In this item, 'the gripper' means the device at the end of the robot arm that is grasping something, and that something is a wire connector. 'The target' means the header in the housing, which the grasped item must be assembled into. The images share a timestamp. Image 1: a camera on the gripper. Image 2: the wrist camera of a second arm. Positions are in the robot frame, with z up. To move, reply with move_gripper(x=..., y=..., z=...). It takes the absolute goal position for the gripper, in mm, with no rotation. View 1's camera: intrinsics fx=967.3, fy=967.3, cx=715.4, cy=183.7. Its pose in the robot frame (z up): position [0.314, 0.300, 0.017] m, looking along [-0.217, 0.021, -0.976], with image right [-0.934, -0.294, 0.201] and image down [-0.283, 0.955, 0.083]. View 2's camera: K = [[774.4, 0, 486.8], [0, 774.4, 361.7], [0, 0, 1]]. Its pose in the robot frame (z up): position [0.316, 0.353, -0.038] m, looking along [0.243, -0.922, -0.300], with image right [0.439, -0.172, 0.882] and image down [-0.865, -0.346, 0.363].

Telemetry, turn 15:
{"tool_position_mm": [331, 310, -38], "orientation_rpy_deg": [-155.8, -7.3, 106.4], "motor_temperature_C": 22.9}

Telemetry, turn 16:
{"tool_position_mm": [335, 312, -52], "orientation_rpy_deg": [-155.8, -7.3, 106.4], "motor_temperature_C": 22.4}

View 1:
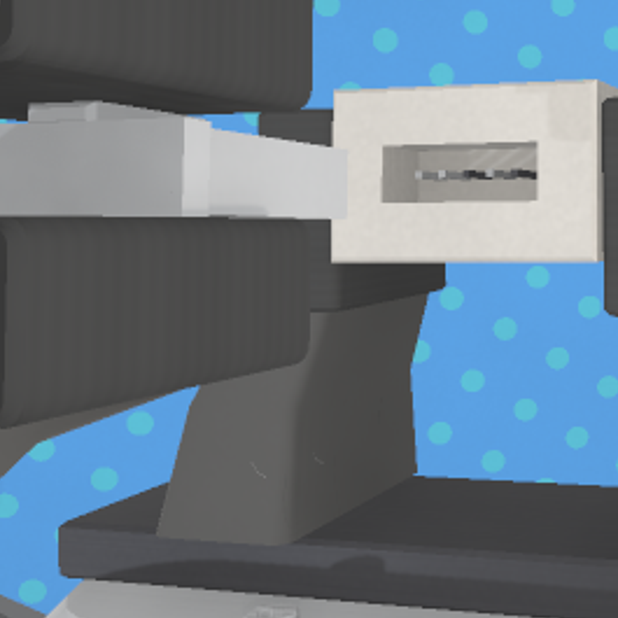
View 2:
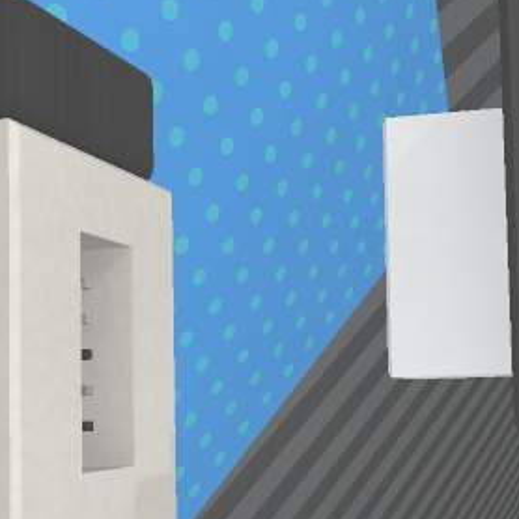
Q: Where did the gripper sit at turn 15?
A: [331, 310, -38]

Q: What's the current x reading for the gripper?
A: 335

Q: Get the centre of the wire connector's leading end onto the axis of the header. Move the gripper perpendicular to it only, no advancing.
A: move_gripper(x=331, y=308, z=-50)
